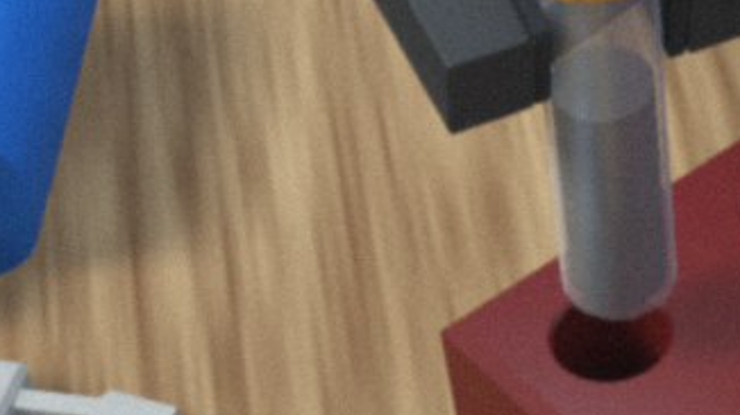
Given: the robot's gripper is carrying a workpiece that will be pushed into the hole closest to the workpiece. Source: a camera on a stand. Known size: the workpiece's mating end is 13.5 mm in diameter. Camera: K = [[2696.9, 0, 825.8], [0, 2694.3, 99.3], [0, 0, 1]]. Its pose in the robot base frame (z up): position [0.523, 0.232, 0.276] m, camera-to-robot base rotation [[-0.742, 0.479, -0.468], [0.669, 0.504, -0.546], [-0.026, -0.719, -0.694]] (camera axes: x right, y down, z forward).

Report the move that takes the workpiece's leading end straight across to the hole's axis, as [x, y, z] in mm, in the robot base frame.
[1.8, -0.6, 0.0]
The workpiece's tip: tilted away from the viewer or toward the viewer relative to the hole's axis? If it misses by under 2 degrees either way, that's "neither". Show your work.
If it were straight, the workpiece would be seen about 43° from end-on
It's seen about 39° from end-on
Its tail end leans 43 - 39 = 4° toward the viewer, so its tip points away from the viewer
Final answer: Away
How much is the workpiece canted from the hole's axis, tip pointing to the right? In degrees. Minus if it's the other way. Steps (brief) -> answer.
Tip at (619, 279)
30 mm back along its center line: (604, 107)
If it were straight, that would be at (598, 97)
The difference has a component of 5.0 px to the right
At about 9.08 px/mm, that's 5.0 / 9.08 = 0.6 mm
Its tail end leans asin(0.6 / 30) = 1° that way, so its tip points to the left
Final answer: -1
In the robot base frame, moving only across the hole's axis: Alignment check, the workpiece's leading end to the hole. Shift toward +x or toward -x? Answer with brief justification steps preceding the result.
Move to the right ≈ -1.8 mm, along [-0.83, 0.56, 0.00]
Move away from the viewer ≈ -0.5 mm, along [-0.56, -0.83, 0.00]
x: -1.8 × -0.83 + -0.5 × -0.56 = 1.8 mm
Final answer: +x
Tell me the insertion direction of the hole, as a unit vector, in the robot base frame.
[0.00, 0.00, -1.00]
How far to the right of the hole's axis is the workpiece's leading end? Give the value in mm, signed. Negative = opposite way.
1.8
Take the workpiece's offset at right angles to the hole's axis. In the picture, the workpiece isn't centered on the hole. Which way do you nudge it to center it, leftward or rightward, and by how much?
Leftward, 1.8 mm
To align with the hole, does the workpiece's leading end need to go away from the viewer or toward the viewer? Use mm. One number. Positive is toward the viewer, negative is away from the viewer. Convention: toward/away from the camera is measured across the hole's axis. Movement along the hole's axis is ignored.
0.5
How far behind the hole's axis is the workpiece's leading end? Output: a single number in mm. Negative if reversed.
0.5
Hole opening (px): (611, 334)
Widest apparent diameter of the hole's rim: 119 px
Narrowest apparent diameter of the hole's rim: 88 px
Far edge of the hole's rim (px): (605, 290)
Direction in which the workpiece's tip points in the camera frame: [0.00, 0.68, 0.73]
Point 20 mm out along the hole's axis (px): (596, 220)
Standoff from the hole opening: 9.0 mm
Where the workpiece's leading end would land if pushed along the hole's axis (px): (625, 329)
